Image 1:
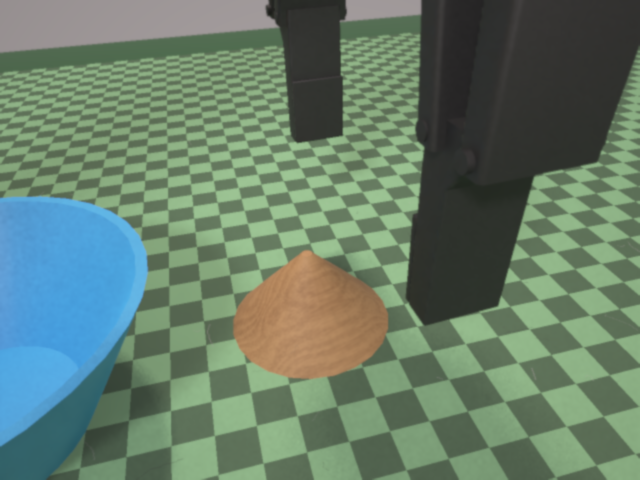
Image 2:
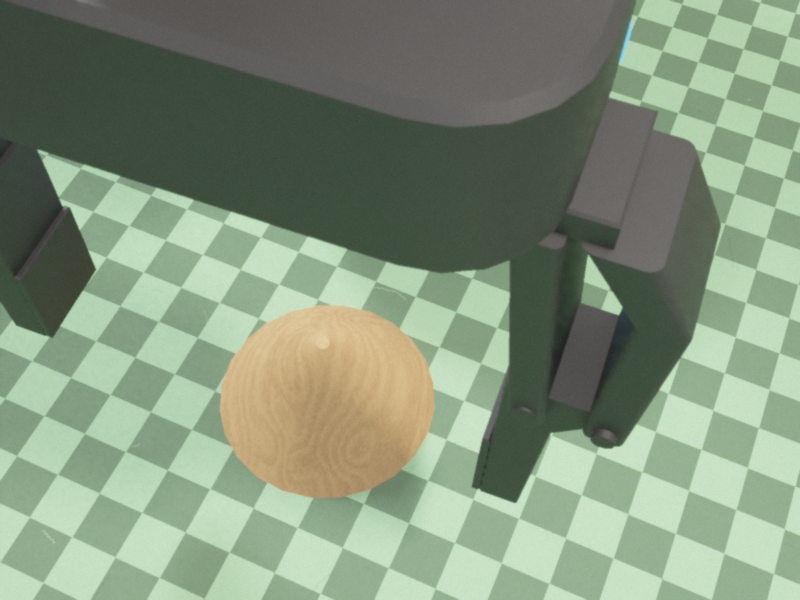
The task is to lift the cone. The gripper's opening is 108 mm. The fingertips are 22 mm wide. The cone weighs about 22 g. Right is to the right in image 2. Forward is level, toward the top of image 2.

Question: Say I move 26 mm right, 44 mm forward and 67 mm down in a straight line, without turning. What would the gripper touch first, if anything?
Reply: The table
